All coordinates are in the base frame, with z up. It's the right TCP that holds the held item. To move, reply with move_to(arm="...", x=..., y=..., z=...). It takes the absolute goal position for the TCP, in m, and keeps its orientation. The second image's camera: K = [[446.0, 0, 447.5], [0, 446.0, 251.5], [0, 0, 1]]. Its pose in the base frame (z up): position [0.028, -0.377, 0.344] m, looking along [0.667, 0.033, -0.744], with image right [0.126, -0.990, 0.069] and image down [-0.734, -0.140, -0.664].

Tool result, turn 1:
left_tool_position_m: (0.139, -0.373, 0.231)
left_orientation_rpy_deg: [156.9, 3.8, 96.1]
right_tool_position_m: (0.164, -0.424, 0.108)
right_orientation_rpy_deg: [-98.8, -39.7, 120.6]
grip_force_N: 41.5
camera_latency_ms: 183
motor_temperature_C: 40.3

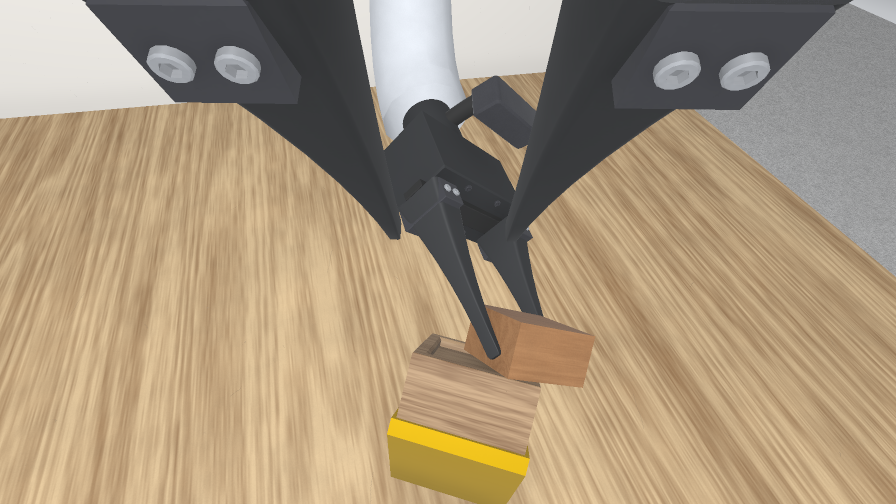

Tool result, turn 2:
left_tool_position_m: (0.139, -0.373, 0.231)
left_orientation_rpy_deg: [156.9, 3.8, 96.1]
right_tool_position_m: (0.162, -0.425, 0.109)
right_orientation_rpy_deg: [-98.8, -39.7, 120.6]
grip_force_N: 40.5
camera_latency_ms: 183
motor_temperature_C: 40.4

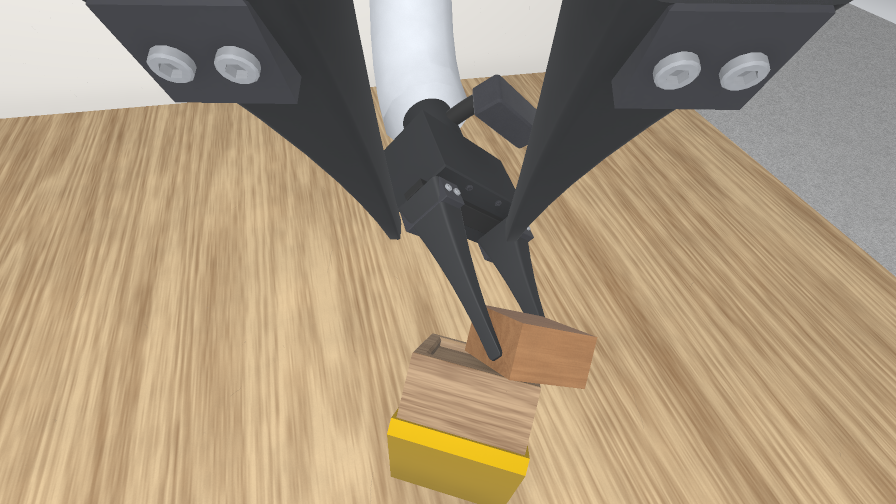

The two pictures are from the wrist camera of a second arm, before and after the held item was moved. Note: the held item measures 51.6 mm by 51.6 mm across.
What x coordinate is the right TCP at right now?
0.162 m
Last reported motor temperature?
40.4 C
